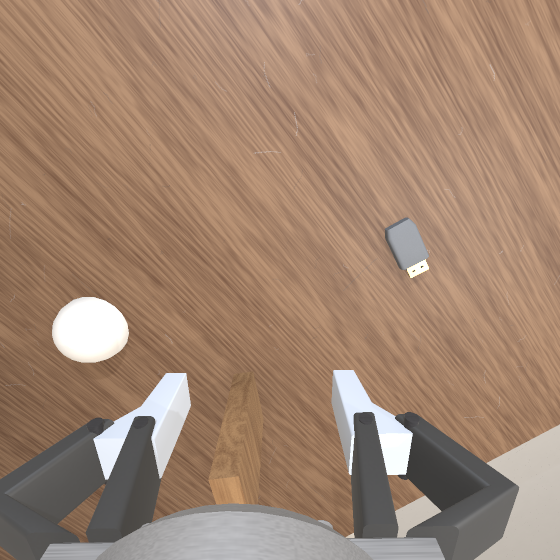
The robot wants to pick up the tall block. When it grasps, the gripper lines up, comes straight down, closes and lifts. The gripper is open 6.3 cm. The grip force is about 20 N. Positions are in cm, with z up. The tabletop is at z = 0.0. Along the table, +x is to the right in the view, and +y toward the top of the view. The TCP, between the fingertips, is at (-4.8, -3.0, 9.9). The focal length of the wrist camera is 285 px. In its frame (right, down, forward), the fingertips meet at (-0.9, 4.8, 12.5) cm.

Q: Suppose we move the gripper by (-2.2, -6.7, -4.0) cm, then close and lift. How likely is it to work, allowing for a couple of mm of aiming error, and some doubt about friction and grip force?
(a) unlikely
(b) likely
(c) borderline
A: b

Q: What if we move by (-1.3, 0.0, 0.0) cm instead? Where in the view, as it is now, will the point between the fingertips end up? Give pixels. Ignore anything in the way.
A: (229, 388)

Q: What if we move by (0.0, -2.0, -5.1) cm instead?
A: (266, 360)

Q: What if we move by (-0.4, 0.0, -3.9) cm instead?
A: (257, 342)

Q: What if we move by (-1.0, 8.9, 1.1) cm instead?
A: (218, 170)
